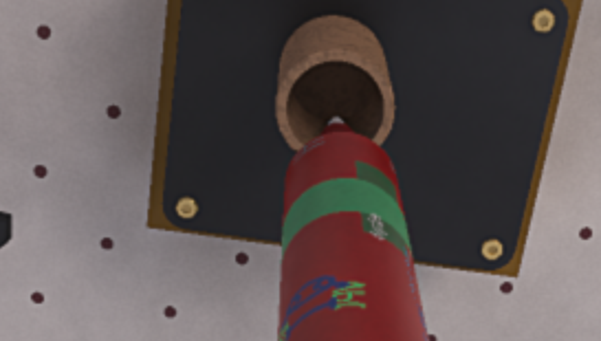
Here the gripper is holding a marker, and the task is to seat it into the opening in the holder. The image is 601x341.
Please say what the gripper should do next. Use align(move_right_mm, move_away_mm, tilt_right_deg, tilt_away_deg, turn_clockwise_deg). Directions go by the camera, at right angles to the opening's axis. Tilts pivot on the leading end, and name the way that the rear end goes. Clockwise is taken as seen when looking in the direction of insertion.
align(0.0, 0.1, 0, 0, 0)
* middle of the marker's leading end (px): [336, 122]
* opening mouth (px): [335, 109]
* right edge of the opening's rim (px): [384, 106]
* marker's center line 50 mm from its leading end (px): [343, 220]
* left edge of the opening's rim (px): [286, 112]
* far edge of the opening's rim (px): [338, 156]
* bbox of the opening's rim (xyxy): [286, 60, 384, 157]
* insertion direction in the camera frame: [-0.01, -0.44, 0.90]
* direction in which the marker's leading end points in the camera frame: [-0.01, -0.45, 0.90]
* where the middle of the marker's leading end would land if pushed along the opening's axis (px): [335, 109]
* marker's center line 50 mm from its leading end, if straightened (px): [342, 218]
